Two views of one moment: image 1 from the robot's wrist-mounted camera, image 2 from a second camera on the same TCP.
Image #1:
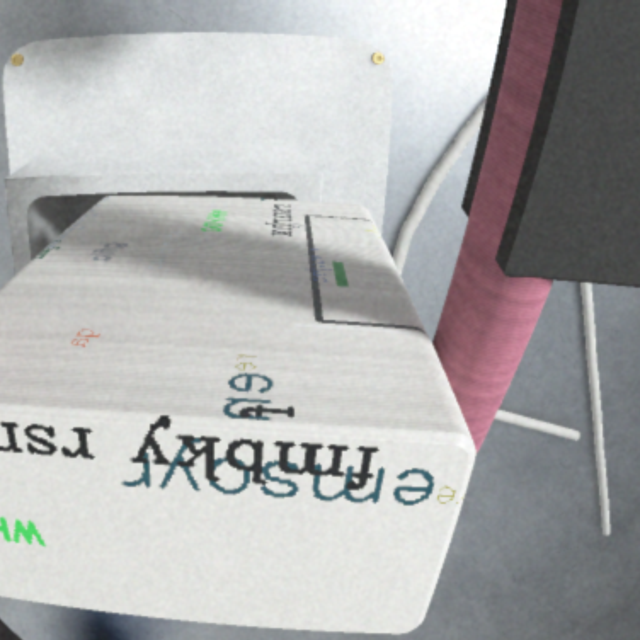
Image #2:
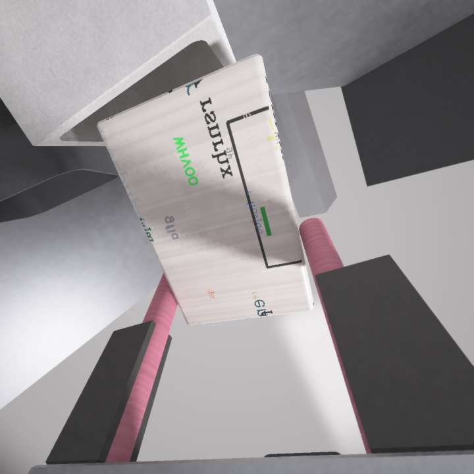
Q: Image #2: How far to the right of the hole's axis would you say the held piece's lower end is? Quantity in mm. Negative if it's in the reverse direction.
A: 13.5
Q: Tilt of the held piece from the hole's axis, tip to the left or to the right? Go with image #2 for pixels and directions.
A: Right
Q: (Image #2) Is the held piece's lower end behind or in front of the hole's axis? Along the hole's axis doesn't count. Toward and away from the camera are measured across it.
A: In front
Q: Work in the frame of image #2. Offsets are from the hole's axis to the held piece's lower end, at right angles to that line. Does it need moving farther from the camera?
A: Yes.
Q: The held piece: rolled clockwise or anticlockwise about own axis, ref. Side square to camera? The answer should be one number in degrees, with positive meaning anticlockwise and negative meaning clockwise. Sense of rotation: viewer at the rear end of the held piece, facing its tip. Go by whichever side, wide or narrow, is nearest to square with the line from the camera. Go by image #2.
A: 17.4
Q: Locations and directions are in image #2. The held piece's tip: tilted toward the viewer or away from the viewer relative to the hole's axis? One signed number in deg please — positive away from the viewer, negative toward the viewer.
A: -3.2
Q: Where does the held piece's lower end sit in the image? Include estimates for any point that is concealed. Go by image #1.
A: (232, 257)
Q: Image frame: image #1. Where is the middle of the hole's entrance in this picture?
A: (163, 258)
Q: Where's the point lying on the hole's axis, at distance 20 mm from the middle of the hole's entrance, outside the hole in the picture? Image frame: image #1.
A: (160, 288)
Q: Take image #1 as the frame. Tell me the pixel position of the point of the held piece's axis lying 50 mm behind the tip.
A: (204, 362)
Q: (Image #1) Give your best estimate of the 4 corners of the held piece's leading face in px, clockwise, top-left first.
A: (103, 198), (366, 207), (355, 319), (109, 306)
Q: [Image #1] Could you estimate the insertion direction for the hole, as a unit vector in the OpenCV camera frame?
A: [-0.01, -0.51, 0.86]
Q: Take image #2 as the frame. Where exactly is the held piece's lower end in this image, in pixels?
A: (183, 99)
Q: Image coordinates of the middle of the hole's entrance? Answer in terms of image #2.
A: (144, 103)
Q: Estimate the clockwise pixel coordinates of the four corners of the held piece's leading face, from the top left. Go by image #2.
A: (95, 123), (258, 52), (263, 77), (138, 128)
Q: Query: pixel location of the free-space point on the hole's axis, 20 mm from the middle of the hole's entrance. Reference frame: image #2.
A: (171, 155)
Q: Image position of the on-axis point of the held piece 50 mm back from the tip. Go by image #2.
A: (226, 229)
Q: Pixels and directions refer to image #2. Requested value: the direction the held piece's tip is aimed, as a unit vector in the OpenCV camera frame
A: [-0.29, -0.90, -0.33]
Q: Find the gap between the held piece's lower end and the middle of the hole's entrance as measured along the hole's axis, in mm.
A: 6.2 mm
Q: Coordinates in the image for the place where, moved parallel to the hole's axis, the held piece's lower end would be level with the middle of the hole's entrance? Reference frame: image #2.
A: (175, 80)
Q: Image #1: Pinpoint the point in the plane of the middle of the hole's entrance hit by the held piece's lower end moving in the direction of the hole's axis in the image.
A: (230, 249)
